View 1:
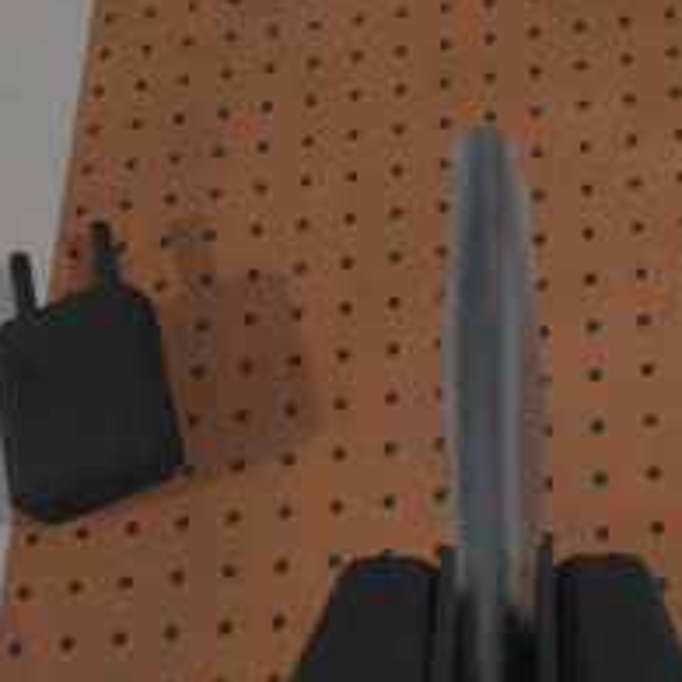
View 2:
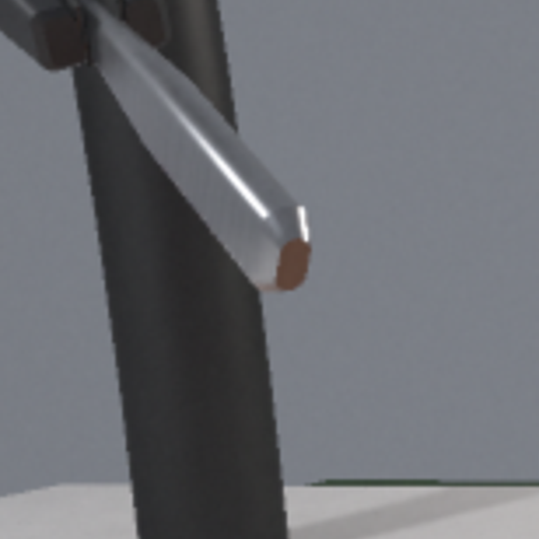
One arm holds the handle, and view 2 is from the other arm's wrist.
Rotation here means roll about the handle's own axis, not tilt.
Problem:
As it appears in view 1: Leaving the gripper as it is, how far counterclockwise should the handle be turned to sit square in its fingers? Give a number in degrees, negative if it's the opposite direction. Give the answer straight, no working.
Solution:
-18

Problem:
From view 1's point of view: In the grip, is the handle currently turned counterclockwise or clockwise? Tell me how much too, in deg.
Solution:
Counterclockwise, 18 deg

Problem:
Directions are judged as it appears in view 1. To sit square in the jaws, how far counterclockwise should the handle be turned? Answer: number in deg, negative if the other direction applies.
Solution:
-18

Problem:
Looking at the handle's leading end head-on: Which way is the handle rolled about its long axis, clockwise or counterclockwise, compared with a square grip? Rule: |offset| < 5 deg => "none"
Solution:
Clockwise
